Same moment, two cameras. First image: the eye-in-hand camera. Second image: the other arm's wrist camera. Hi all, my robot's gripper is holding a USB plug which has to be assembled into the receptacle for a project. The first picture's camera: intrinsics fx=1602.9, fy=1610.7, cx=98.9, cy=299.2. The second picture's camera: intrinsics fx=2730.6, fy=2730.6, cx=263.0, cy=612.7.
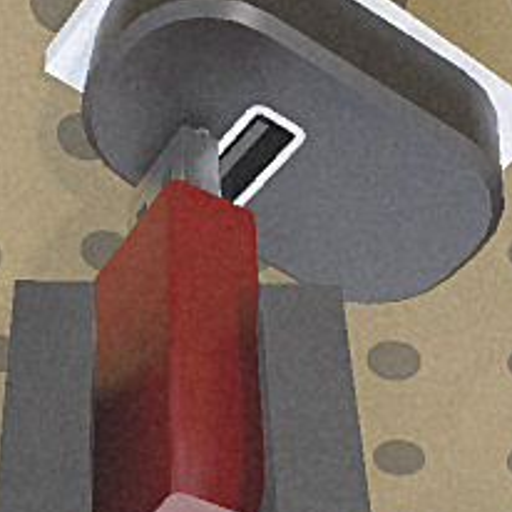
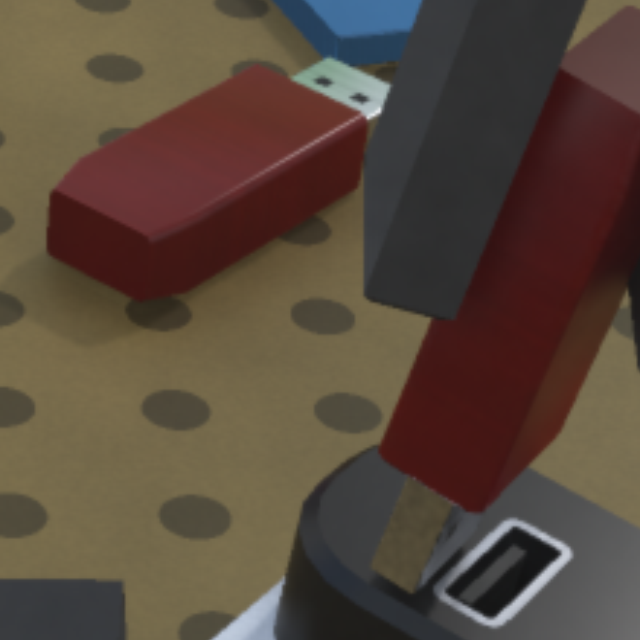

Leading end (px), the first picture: [172, 169]
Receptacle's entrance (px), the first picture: [243, 160]
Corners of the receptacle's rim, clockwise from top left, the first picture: [258, 111], [297, 135], [229, 208], [190, 185]
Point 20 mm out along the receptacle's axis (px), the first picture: [229, 287]
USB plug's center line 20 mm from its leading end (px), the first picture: [173, 301]
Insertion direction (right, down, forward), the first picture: [0.13, -0.68, 0.72]
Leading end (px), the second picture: [422, 549]
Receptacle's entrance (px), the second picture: [503, 572]
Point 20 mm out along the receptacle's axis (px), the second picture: [561, 388]
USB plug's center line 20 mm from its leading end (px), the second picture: [501, 371]
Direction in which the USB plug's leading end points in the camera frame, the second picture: [-0.28, 0.70, 0.66]
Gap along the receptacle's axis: 1.6 mm
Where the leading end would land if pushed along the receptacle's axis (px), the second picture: [418, 563]
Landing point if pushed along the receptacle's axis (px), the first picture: [173, 160]
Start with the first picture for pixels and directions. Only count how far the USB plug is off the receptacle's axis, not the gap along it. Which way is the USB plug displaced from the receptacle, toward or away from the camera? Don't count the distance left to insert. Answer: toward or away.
away
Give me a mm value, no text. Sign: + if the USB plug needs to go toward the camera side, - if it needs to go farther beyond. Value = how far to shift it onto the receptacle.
1.1
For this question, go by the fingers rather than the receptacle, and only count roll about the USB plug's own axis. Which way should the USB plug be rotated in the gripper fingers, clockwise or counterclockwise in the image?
Counterclockwise
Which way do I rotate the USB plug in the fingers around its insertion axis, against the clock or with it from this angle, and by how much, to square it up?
Against the clock, 28.7°
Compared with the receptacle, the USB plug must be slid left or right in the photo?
Right
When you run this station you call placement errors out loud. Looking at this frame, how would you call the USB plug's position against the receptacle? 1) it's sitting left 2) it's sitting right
1
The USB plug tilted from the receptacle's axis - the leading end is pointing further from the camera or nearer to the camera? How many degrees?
Nearer, 0.7°
